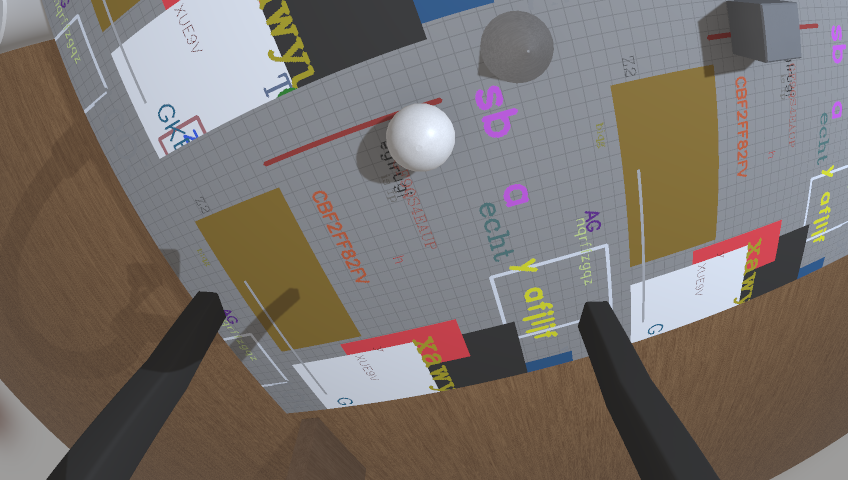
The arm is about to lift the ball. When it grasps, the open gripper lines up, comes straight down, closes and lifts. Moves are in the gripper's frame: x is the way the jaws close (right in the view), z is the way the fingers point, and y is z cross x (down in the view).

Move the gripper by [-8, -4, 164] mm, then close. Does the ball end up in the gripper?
Yes.

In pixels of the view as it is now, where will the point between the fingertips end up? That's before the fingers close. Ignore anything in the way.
[406, 132]

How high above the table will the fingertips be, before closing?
24 mm

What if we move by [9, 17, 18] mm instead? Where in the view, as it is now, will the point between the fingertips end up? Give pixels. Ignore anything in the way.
[427, 319]

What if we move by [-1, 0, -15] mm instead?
[386, 354]

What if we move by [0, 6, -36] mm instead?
[383, 440]
